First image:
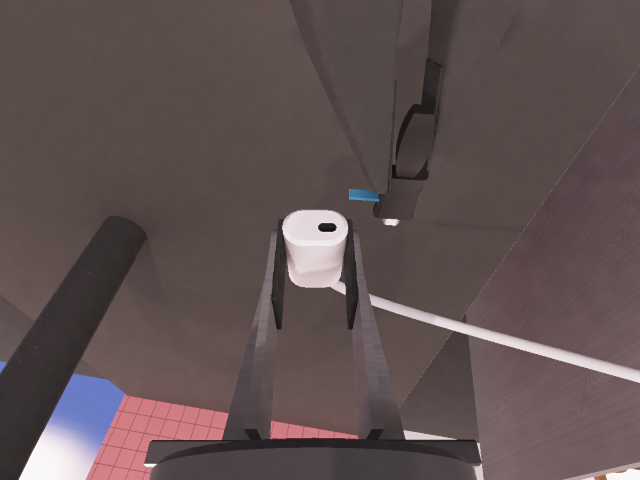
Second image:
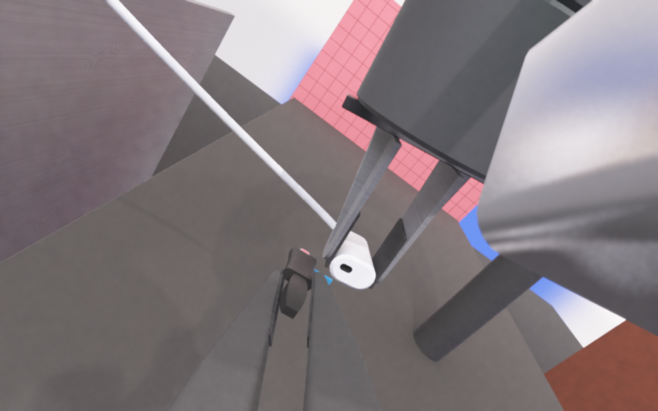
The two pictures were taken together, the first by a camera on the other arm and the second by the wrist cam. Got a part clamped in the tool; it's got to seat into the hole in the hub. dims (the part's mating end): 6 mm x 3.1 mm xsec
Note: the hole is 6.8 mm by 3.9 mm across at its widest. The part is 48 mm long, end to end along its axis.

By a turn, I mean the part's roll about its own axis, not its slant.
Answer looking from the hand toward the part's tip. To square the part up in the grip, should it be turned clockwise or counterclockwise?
counterclockwise
